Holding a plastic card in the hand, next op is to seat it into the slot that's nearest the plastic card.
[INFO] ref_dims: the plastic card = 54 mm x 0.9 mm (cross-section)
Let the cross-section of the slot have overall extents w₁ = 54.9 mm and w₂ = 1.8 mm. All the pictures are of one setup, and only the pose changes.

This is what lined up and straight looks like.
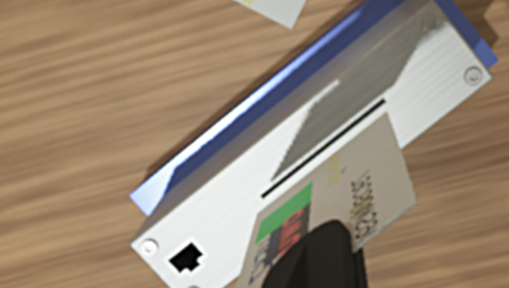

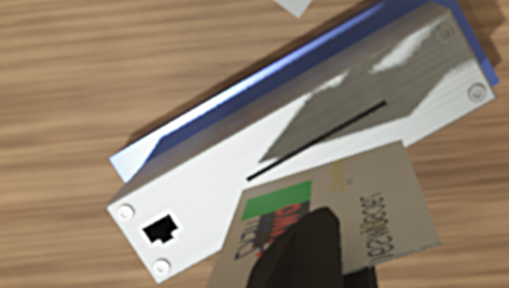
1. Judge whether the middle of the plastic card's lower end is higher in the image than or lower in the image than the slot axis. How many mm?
3.7 mm lower
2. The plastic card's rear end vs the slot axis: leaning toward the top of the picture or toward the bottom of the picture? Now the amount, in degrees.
0°
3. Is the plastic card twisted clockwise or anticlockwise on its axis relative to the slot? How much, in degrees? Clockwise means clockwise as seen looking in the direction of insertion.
12° clockwise
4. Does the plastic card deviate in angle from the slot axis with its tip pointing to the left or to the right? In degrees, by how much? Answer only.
0°

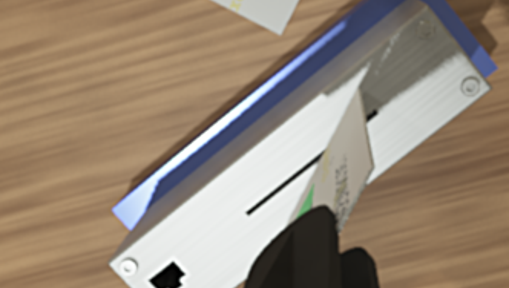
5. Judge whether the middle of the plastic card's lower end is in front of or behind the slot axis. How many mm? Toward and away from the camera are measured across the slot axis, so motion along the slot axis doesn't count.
1.6 mm in front
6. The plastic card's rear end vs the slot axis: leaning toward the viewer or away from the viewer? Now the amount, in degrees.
0°
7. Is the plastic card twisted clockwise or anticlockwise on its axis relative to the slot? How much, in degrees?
24° anticlockwise
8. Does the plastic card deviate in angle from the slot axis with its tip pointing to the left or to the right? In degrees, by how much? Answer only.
0°

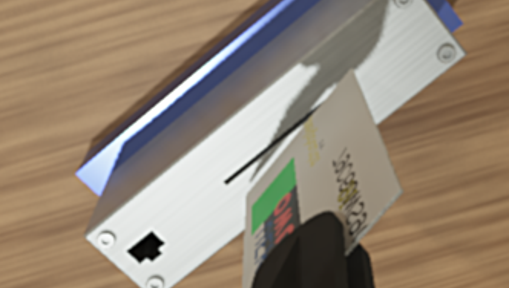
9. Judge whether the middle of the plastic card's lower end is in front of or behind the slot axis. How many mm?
1.6 mm in front
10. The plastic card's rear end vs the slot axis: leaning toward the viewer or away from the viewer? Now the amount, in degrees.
0°
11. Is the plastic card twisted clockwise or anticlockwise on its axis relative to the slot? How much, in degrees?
12° anticlockwise
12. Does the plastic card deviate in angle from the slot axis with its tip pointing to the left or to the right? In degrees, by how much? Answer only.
1° right
